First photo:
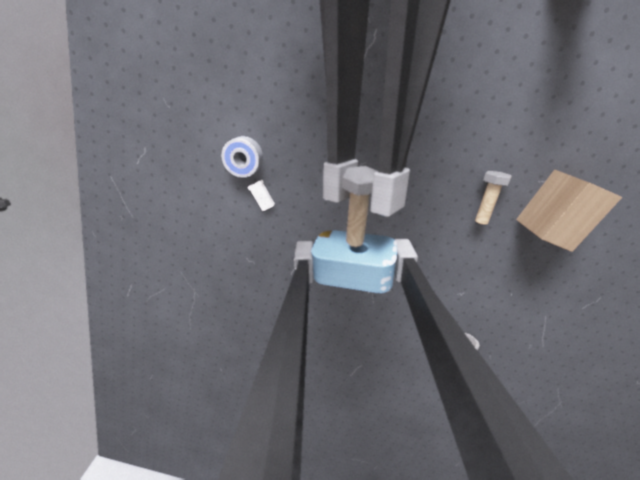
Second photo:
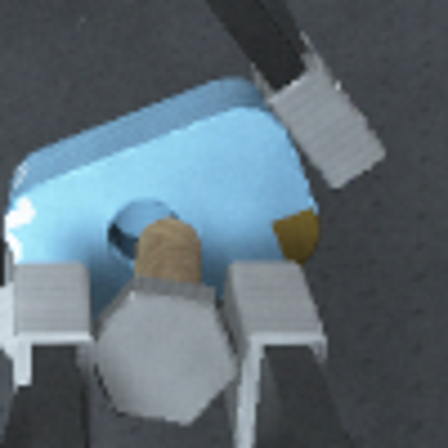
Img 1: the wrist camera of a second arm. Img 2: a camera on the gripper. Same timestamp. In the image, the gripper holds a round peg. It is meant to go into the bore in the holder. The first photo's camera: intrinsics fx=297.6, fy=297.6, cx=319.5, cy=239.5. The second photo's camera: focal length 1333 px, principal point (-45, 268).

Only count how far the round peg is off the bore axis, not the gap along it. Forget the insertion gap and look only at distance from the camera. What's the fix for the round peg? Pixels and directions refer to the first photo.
Move it toward the camera.

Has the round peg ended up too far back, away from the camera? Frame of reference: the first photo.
Yes

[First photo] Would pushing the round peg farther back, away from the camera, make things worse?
Yes

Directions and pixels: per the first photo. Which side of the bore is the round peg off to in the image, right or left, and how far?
Left, 1.9 mm

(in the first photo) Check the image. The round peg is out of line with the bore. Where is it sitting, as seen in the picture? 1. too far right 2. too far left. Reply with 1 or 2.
2

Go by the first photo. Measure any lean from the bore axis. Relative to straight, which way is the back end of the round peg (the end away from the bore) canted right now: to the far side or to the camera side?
Camera side

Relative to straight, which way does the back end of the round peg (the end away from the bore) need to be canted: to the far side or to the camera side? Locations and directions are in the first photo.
Far side

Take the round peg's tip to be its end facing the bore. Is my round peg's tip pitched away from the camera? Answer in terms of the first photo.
Yes.

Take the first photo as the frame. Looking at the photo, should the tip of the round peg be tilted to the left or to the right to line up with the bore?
To the right.
